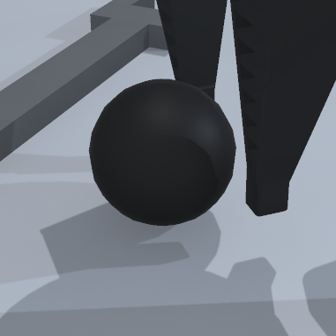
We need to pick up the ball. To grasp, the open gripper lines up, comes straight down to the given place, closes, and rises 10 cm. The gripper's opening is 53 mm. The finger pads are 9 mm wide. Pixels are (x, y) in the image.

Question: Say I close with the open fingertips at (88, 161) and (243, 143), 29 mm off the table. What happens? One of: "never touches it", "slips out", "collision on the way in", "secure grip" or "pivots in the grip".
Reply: secure grip
